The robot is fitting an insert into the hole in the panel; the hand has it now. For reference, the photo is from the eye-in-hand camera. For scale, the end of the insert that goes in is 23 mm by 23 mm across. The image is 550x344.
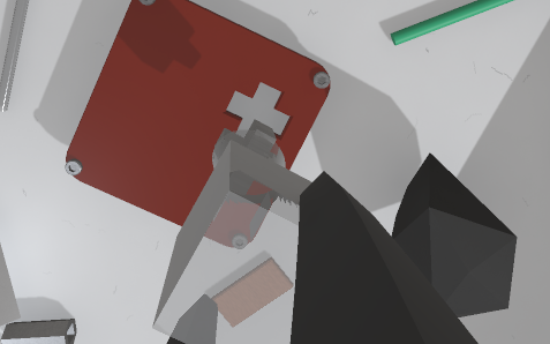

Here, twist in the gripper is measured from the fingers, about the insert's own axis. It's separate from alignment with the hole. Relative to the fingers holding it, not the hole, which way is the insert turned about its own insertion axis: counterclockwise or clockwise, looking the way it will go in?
Counterclockwise
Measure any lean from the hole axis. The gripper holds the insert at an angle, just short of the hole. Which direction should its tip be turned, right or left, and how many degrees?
Right, 4.3 degrees
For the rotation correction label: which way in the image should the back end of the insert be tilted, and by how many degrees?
Left, 4.3°
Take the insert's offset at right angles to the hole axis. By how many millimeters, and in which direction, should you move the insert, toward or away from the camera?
6.2 mm toward the camera
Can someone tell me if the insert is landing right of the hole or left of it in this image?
It's landing left of it.
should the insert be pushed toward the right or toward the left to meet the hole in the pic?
toward the right
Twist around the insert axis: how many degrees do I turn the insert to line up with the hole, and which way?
3.6°, counterclockwise
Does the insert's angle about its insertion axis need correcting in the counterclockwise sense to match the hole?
Yes.
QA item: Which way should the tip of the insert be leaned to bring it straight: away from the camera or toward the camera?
The tip should be leaned 4.6° toward the camera.
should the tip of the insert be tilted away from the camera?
no
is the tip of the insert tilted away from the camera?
yes
